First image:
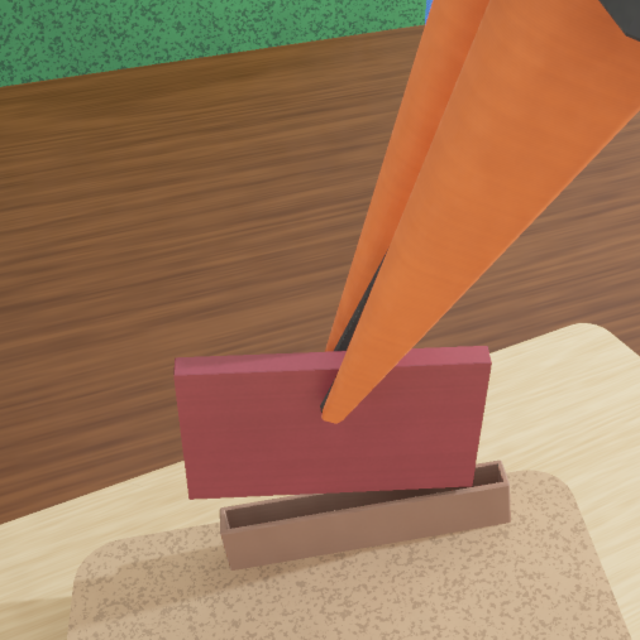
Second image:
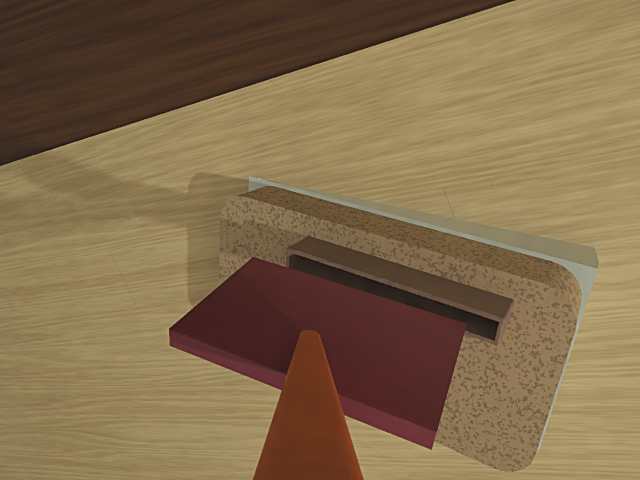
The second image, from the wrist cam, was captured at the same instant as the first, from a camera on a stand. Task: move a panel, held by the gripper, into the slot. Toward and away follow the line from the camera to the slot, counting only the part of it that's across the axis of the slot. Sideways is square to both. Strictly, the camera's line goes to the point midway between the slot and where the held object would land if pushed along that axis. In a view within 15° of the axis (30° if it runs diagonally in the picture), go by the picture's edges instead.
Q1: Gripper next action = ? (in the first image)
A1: Swing the panel's rear end 7° left and 5° away from the camera, pivoting on its leading end. Roll it 3° counterclockwise, as seen from its rear end. Move the panel 7.2 mm right and 0.6 mm away from the camera. Then push it straight in.
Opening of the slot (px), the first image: (363, 495)
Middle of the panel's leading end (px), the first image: (331, 484)
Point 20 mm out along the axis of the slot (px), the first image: (354, 438)
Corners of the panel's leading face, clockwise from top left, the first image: (189, 482), (468, 469), (472, 486), (188, 500)
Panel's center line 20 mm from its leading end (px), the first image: (332, 429)
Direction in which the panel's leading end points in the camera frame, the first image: [-0.02, 0.76, 0.64]
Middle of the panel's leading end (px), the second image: (351, 295)
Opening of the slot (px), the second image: (382, 292)
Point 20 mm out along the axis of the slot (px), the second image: (353, 320)
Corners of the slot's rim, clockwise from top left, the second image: (289, 252), (498, 322), (493, 340), (288, 268)
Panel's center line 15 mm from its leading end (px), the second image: (333, 321)
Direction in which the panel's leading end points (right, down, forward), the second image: [0.39, -0.38, 0.84]
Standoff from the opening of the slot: 6.5 mm
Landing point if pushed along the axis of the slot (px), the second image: (361, 287)
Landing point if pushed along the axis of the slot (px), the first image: (334, 502)
